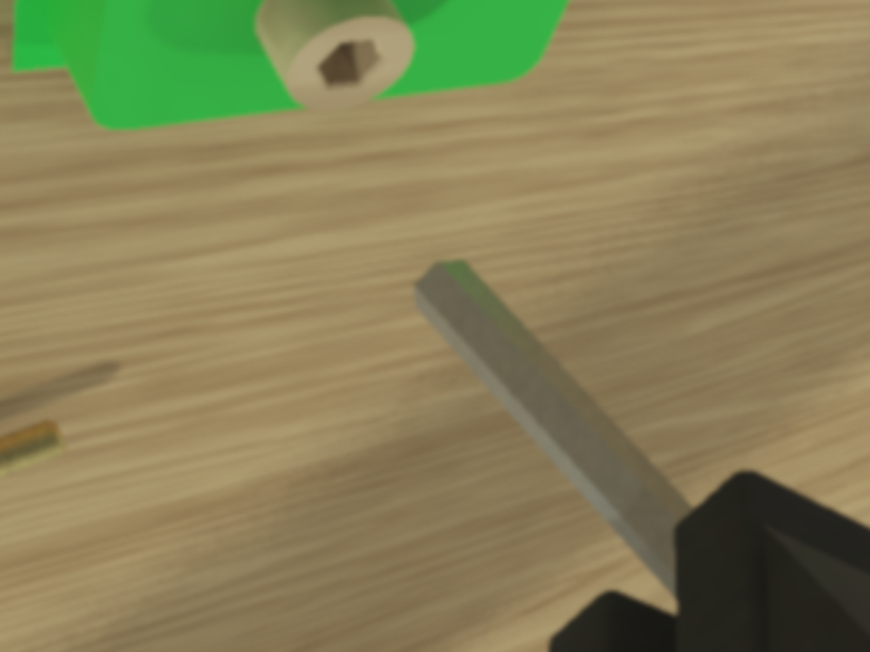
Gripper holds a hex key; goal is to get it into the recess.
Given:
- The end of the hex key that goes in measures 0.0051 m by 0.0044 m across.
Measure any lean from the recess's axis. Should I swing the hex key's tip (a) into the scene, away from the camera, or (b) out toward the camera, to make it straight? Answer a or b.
b

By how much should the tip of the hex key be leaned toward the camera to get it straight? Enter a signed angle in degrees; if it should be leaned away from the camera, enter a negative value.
6°

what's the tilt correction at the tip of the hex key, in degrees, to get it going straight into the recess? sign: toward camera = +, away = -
+6°

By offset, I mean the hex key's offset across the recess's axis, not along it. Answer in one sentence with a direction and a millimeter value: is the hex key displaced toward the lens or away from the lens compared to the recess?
It is displaced 1.6 mm toward the lens.

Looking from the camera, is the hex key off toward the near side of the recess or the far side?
Near side

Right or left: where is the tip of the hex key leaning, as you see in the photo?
left

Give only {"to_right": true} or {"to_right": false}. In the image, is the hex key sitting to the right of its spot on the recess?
{"to_right": false}

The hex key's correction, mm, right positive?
2.6 mm

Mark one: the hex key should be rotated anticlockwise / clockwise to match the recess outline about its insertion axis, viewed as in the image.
anticlockwise

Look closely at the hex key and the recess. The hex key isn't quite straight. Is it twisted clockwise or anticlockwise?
clockwise
